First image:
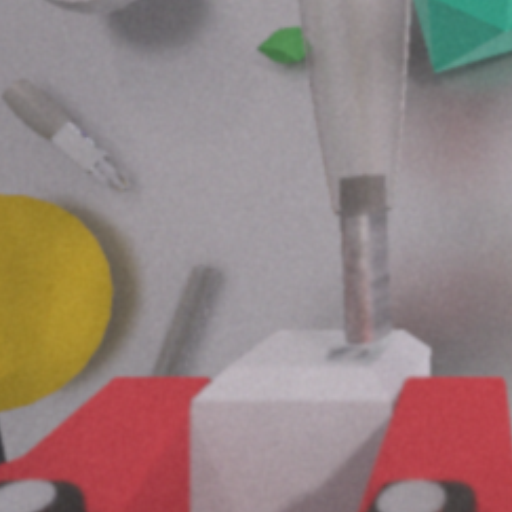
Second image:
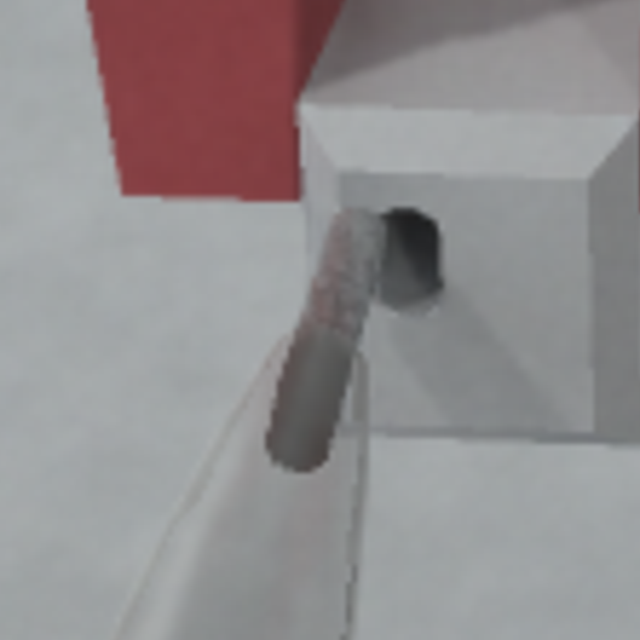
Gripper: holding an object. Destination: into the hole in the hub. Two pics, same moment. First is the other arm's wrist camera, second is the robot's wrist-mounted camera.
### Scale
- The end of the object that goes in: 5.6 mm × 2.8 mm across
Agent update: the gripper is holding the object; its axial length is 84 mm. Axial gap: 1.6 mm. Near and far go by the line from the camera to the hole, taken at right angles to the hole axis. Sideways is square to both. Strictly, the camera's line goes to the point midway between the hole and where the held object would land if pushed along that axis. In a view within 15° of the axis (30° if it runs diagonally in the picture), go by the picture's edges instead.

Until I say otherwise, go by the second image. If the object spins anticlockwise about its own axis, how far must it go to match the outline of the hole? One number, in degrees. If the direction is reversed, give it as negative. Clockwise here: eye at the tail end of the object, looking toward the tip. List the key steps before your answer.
Across its tip, its midline runs from (323, 247) to (381, 260)
Matched to the hole, that would run from (323, 253) to (382, 254)
So it's rolled about 14° clockwise
So: 14
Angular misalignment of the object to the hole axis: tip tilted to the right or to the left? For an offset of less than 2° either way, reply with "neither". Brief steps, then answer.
Tip at (352, 254)
20 mm back along its center line: (280, 498)
If it were straight, that would be at (258, 496)
The difference has a component of 20.8 px to the right
At about 23.74 px/mm, that's 20.8 / 23.74 = 0.9 mm
Its tail end leans asin(0.9 / 20) = 3° that way, so its tip points to the left
So: Left
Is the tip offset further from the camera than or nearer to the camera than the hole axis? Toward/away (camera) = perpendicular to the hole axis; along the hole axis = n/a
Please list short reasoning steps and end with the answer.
The second image: tip at (352, 254), hole at (407, 265)
The first image: tip at (369, 337), hole at (347, 352)
Let g be the gap along the axis, d the offset away from the second image's camera, and s the offset to the right in the second image
s ≈ -2.6 mm
In the second image it looks 0.3 mm out along the axis: 0.54 g + 0.84 d + 0.01 s = 0.3
In the first image it looks 1.2 mm out along the axis: 0.97 g + 0.19 d + 0.12 s = 1.2
Solving: g = 1.7 mm, d = -0.7 mm
So: Nearer
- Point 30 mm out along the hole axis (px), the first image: (349, 17)
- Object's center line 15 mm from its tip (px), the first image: (362, 167)
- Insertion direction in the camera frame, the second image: [0.04, -0.41, 0.91]
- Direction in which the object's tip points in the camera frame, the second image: [-0.01, -0.41, 0.91]
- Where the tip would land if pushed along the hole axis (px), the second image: (359, 236)
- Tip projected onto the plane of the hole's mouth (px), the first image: (369, 356)
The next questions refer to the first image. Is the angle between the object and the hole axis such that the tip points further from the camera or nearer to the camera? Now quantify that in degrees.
1° nearer
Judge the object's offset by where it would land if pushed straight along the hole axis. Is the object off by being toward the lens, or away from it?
Toward the lens, 2.0 mm.
